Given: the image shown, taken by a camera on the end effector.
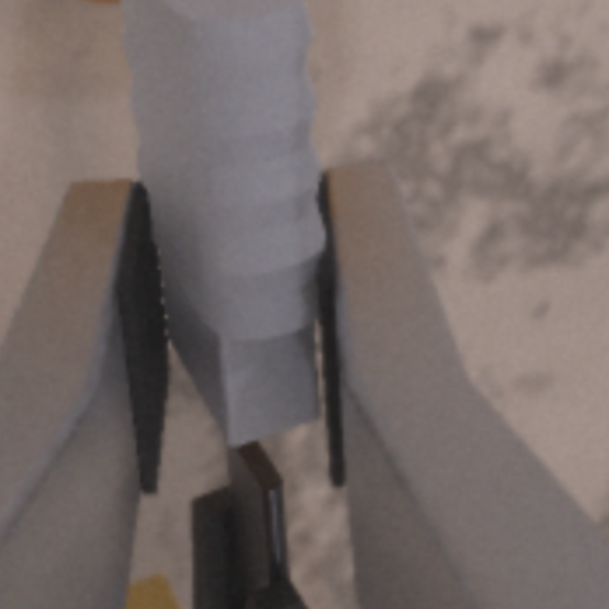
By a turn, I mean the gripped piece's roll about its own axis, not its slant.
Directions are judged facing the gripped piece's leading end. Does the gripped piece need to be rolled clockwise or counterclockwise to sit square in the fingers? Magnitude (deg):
Counterclockwise, 22°
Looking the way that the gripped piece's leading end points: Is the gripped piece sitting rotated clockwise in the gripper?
No
